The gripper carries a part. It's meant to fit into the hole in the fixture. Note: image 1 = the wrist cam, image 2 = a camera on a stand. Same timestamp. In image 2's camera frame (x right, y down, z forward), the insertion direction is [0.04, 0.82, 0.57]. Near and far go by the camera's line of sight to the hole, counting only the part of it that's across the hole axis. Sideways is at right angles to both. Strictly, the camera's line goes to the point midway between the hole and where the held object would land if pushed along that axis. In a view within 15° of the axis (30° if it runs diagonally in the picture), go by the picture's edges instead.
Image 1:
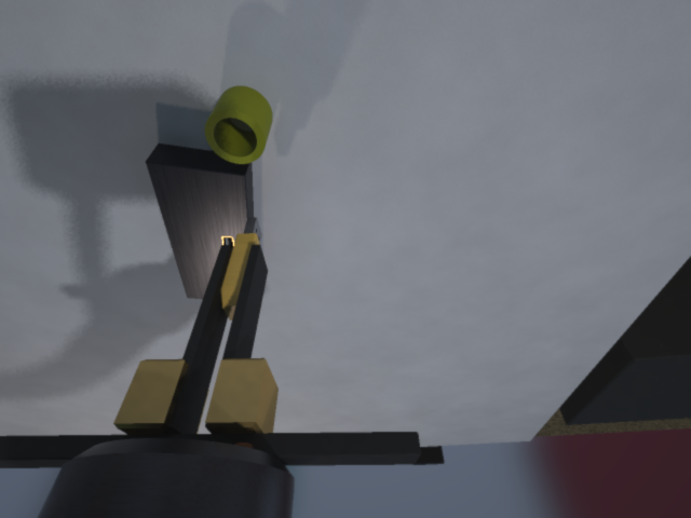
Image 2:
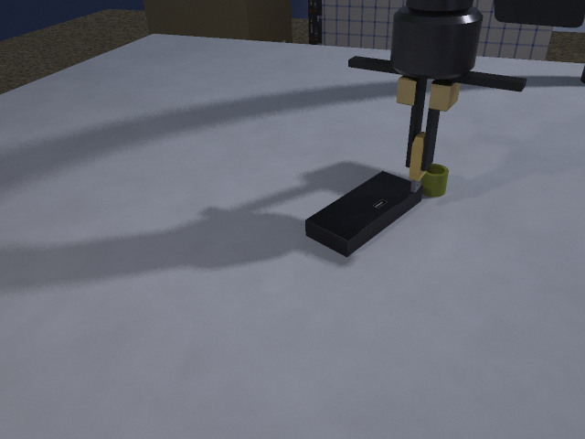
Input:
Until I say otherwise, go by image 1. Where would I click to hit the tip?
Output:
(255, 226)
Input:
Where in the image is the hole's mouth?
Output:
(228, 245)
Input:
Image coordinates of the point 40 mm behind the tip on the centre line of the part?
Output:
(238, 295)
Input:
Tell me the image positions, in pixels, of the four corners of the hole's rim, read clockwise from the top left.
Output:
(222, 236), (232, 237), (234, 253), (224, 252)
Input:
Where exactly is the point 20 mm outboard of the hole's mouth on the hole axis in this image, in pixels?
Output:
(219, 273)
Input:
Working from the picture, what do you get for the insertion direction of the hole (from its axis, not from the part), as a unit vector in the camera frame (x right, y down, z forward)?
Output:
[-0.01, -0.74, 0.67]
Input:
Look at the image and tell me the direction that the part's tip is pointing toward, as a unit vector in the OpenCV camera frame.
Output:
[-0.01, -0.75, 0.66]
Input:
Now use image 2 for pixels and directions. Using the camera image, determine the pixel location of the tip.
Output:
(415, 188)
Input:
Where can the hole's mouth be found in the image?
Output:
(380, 203)
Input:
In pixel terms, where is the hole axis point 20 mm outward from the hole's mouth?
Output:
(381, 182)
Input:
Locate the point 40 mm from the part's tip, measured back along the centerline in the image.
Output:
(420, 144)
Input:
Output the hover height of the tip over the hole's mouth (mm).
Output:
9.0 mm
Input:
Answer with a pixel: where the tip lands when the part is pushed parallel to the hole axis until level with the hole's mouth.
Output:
(414, 198)
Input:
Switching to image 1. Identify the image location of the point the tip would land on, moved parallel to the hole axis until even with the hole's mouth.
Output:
(258, 214)
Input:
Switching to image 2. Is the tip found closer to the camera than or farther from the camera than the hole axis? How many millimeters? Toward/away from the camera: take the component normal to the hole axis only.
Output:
Farther, 13.4 mm
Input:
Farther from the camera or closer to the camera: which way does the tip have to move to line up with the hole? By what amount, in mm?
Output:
Closer, 13.4 mm
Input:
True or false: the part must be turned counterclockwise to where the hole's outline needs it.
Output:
False
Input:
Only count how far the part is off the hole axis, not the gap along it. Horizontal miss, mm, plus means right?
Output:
27.3 mm
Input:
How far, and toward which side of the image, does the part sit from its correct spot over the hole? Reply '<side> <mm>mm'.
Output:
right 27.3mm
